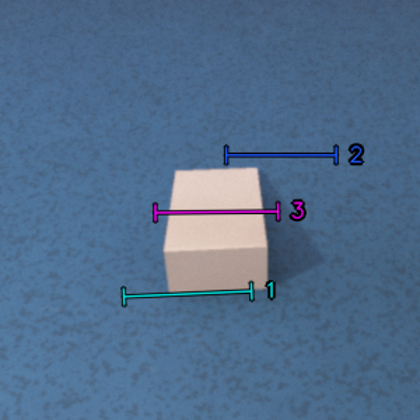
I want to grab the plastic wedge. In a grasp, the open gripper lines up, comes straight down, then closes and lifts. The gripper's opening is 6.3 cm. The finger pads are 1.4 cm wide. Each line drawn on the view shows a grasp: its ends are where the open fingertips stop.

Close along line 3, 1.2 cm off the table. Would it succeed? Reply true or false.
true
